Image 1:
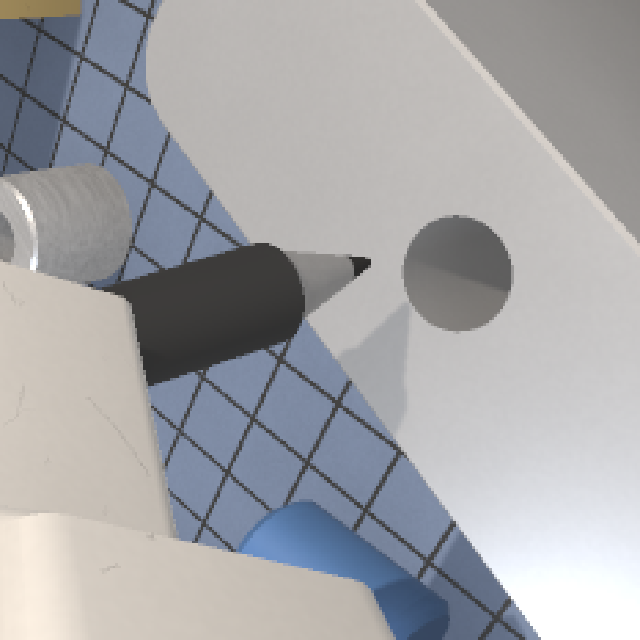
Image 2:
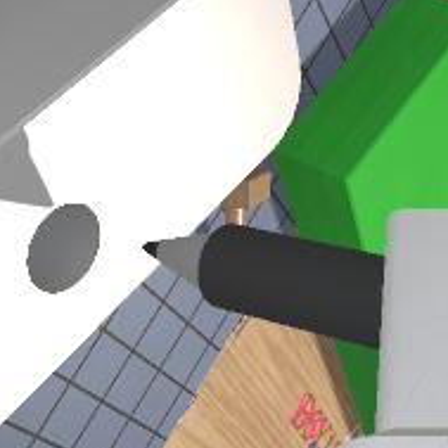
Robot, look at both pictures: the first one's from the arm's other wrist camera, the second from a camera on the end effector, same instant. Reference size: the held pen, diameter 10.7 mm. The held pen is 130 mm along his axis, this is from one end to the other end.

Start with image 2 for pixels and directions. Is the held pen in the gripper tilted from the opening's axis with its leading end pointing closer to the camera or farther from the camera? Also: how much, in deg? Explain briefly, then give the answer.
If it were straight, the held pen would be seen about 54° from end-on
It's seen about 46° from end-on
Its back end leans 54 - 46 = 8° closer to the camera, so its leading end points farther from the camera
Final answer: Farther, 8°
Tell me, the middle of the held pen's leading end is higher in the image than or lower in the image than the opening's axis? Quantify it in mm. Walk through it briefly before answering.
Leading end at (145, 246), opening at (65, 248)
Gap along the axis ≈ 10.2 mm
Pushed straight in, it lands at (86, 219)
Its miss has a component of 35.1 px up in the image
Scale that way ≈ 7.53 px/mm
Offset = 35.1 / 7.53 = 4.7 mm
Final answer: Higher, 4.7 mm
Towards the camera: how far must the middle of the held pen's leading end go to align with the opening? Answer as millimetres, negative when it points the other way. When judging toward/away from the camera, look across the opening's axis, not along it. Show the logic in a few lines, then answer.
Image 2: leading end at (145, 246), opening at (65, 248)
Image 1: leading end at (367, 262), opening at (455, 274)
Let g be the gap along the axis, d the offset away from image 2's camera, and s the offset downward in image 2
s ≈ -4.7 mm
In image 2 it looks 8.6 mm out along the axis: 0.77 g + 0.64 d + 0.01 s = 8.6
In image 1 it looks 7.9 mm out along the axis: 0.53 g - 0.49 d - 0.69 s = 7.9
Solving: g = 10.1 mm, d = 1.4 mm
Final answer: +1.4
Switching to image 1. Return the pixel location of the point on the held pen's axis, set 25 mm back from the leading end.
(180, 320)
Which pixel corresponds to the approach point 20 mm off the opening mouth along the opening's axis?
(343, 306)
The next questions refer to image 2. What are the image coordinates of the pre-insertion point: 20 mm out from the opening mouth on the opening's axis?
(183, 304)
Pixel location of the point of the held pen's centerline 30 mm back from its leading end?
(334, 291)
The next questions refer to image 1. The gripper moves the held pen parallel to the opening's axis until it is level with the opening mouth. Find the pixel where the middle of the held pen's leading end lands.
(422, 248)
